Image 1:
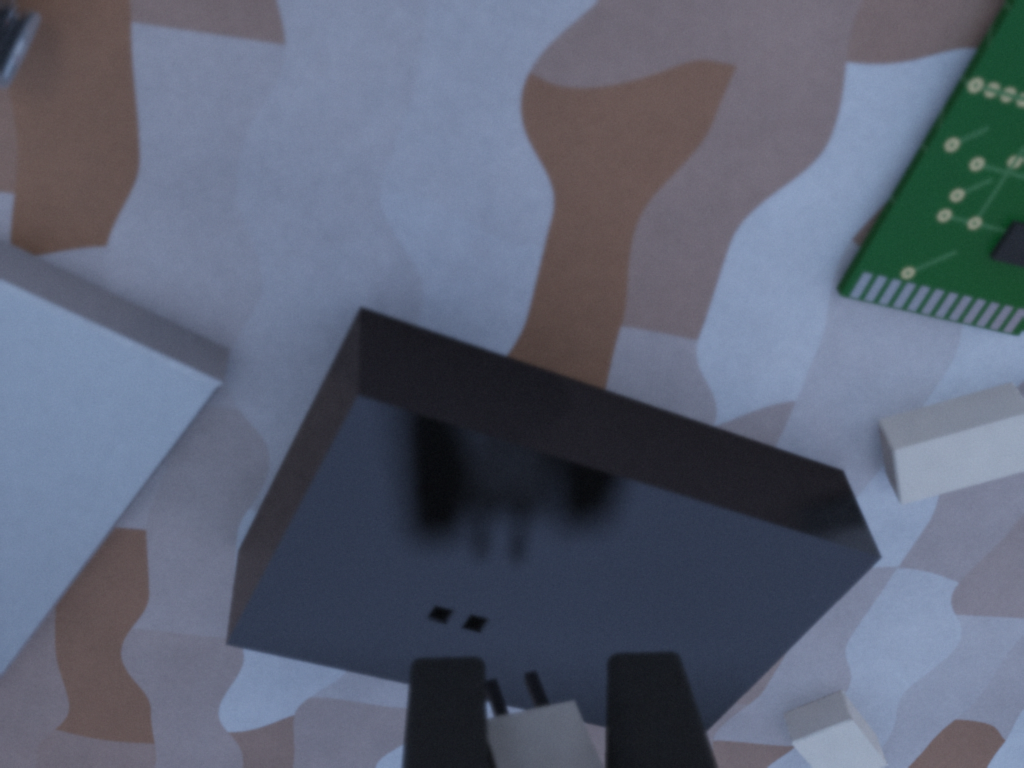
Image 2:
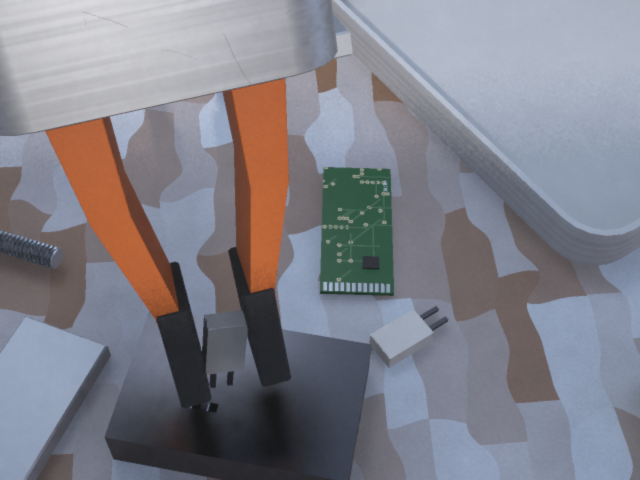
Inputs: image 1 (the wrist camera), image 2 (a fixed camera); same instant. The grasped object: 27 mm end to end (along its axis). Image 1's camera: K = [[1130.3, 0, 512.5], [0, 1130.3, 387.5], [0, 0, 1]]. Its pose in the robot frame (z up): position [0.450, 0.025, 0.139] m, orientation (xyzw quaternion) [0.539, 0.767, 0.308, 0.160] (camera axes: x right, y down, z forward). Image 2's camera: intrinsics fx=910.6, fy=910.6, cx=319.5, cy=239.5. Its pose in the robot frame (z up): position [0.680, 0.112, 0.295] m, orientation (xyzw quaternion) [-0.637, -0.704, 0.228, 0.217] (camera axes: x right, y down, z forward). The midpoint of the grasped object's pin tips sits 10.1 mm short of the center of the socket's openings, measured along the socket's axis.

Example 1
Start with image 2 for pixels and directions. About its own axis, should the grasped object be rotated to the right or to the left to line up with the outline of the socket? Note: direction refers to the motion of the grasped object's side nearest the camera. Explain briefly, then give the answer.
Across its tip, its midline runs from (210, 386) to (232, 383)
Matched to the socket, that would run from (210, 382) to (232, 387)
So it's rolled about 26° to the right
Answer: Left
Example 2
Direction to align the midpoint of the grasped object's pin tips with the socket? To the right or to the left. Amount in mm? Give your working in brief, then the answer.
Tip at (221, 384), socket at (204, 406)
Gap along the axis ≈ 10.1 mm
Pushed straight in, it lands at (223, 400)
Its miss has a component of 19.8 px to the right
Scale that way ≈ 3.35 px/mm
Offset = 19.8 / 3.35 = 5.9 mm
Answer: 5.9 mm left
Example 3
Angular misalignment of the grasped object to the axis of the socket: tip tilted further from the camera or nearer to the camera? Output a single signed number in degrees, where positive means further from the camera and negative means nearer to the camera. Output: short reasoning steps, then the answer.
If it were straight, the grasped object would be seen about 28° from end-on
It's seen about 42° from end-on
Its back end leans 42 - 28 = 14° further from the camera, so its tip points nearer to the camera
Answer: -14
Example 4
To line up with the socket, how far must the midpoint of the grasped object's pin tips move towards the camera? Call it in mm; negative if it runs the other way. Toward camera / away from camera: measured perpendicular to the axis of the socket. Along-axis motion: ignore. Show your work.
Image 2: tip at (221, 384), socket at (204, 406)
Image 1: tip at (510, 680), socket at (458, 619)
Let g be the gap along the axis, d the offset away from image 2's camera, and s the offset to the right in image 2
s ≈ 5.9 mm
In image 2 it looks 5.0 mm out along the axis: 0.45 g + 0.89 d - 0.02 s = 5.0
In image 1 it looks 7.8 mm out along the axis: 0.79 g - 0.62 d + 0.04 s = 7.8
Solving: g = 10.1 mm, d = 0.7 mm
Answer: 0.7
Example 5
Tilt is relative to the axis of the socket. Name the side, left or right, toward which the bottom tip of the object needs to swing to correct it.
right
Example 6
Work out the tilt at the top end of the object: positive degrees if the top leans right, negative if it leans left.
+9°
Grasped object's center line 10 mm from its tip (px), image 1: (532, 737)
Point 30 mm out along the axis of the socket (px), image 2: (195, 356)
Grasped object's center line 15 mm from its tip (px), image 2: (223, 348)
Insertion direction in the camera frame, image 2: [-0.01, 0.60, 0.80]
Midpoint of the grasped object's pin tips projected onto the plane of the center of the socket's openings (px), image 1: (504, 615)
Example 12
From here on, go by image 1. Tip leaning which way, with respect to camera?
Away from the camera.
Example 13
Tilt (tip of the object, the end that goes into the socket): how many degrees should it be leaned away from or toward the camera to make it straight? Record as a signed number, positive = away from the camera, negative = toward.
-12°
